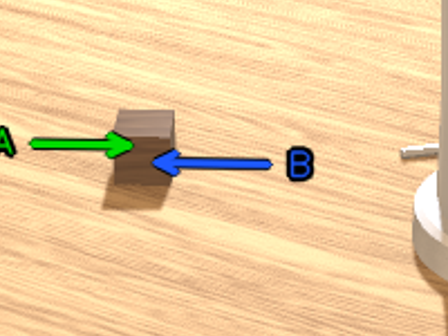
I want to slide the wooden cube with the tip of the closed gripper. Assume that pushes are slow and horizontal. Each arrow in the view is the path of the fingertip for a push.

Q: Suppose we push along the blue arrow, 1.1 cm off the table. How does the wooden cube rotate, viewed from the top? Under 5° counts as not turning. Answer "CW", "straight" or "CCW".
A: CW
